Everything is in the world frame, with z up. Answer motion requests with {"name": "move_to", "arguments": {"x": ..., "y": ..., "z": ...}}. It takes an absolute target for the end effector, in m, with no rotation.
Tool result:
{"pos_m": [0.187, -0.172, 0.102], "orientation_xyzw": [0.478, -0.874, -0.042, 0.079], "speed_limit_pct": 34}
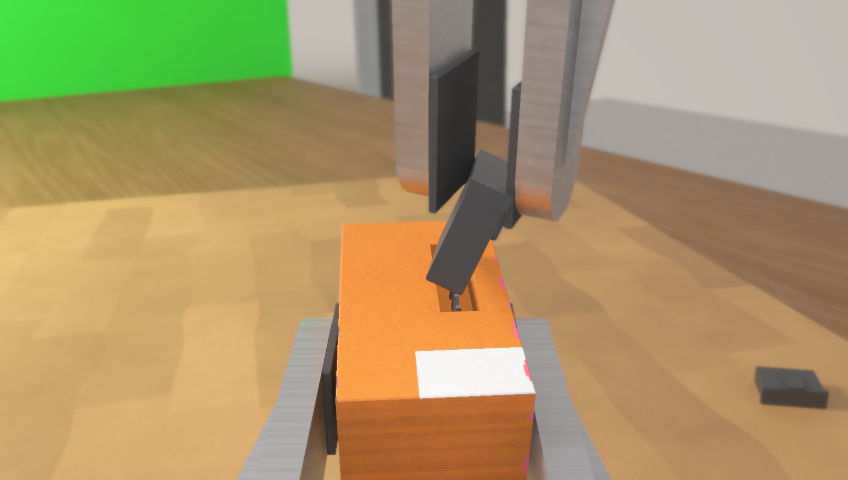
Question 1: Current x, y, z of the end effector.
[0.187, -0.172, 0.102]

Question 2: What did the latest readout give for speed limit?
34%
